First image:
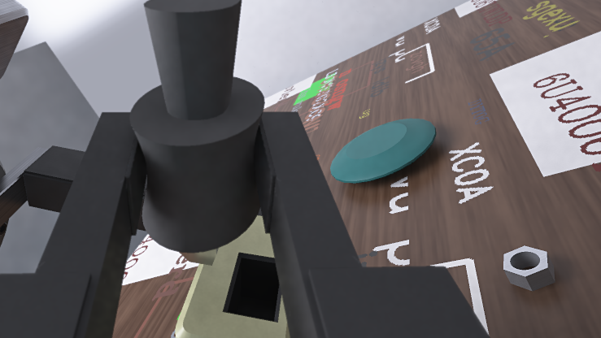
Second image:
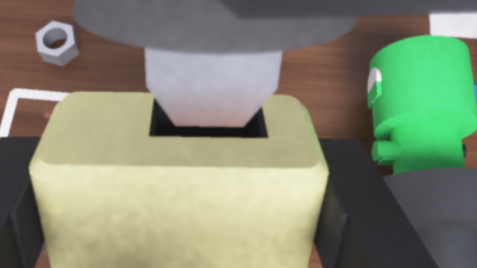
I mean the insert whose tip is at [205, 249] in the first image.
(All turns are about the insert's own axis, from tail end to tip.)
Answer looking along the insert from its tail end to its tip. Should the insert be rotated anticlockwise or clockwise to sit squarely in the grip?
anticlockwise
